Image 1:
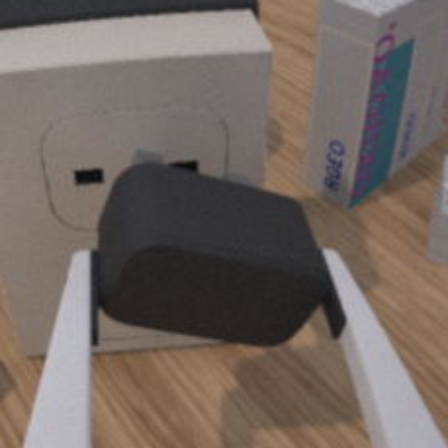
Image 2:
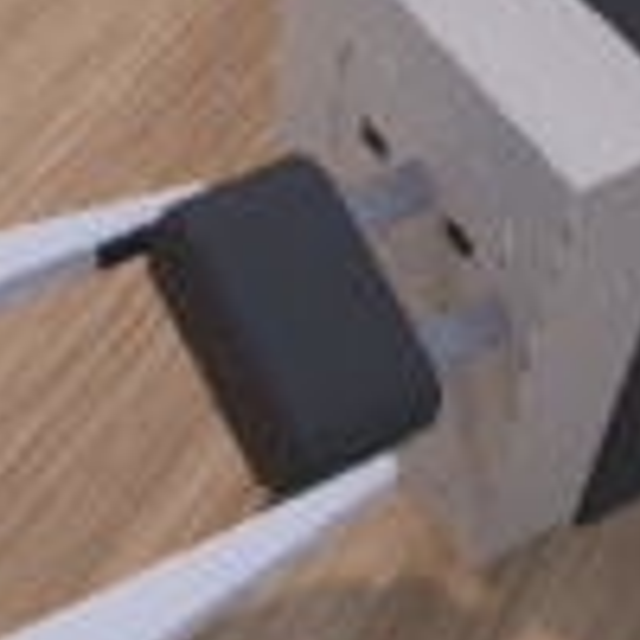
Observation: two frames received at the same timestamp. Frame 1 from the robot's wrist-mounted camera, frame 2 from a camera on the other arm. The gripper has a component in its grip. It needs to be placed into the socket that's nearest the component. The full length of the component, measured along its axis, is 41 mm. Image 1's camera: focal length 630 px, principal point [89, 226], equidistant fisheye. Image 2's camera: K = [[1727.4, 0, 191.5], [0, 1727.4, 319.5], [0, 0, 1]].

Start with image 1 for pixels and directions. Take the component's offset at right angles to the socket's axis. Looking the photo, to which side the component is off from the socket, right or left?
Right
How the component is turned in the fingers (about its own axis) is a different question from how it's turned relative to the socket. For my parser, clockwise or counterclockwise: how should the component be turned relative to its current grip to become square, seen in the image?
counterclockwise
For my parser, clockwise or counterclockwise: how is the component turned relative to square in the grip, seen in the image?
clockwise
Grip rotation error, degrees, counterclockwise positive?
-16.1°
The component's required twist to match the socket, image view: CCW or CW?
CCW
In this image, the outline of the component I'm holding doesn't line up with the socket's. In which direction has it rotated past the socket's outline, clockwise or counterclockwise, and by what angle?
Clockwise, 22.1°.
